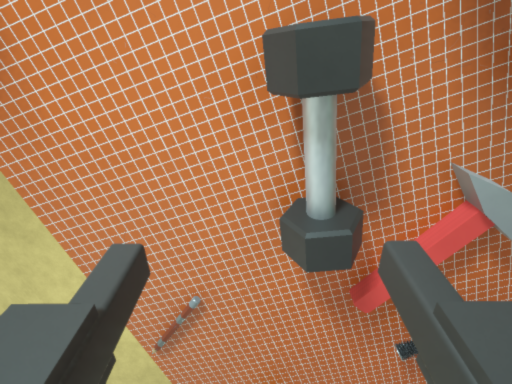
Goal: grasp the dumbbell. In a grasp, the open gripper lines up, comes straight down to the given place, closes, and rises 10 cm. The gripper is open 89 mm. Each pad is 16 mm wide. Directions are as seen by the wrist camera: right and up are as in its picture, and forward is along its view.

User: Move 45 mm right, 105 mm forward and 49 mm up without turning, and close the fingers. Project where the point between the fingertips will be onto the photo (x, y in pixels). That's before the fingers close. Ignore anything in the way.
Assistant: [320, 161]

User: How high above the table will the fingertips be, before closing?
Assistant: 40 mm

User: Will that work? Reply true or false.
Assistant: false

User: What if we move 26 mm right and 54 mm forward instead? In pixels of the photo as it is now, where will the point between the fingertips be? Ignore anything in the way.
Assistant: [306, 237]

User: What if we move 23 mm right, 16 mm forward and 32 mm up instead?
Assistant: [314, 178]
